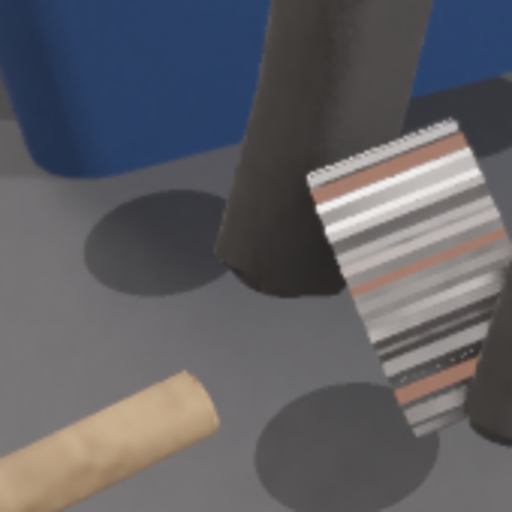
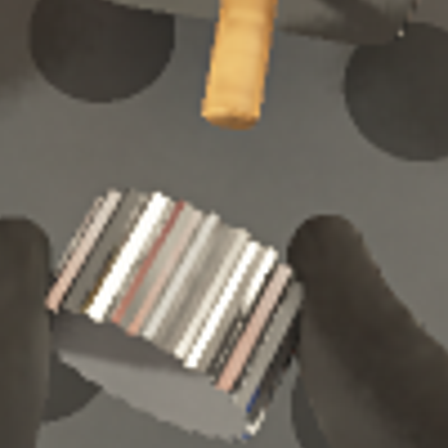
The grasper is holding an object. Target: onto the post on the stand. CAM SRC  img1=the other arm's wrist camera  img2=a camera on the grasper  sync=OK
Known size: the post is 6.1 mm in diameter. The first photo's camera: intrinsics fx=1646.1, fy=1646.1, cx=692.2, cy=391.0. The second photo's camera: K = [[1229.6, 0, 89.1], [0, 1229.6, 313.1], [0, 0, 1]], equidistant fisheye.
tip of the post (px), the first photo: (203, 400)
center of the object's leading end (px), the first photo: (363, 308)
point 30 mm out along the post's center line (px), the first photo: (489, 260)
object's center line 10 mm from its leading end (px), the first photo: (466, 267)
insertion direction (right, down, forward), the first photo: [-0.77, 0.44, -0.45]
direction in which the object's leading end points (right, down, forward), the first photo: [-0.92, 0.38, -0.12]
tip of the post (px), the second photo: (229, 121)
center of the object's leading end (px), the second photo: (202, 263)
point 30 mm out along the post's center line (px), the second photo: (180, 395)
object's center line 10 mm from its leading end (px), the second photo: (158, 344)
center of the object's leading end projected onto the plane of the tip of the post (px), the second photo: (227, 116)
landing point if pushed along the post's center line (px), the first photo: (200, 387)

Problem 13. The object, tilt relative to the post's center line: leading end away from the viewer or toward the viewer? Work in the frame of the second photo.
away

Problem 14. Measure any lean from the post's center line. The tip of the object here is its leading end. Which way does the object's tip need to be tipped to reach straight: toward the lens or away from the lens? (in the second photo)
Toward the lens, by 12°.

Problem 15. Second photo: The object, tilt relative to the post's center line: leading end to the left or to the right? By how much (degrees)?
17 deg right

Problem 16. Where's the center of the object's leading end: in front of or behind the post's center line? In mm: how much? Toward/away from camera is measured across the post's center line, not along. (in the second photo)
2 mm in front

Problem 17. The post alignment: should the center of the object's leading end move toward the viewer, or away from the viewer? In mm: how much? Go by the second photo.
2 mm away

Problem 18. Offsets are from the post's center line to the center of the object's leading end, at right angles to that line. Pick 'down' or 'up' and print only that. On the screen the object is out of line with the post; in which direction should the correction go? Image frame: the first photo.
down
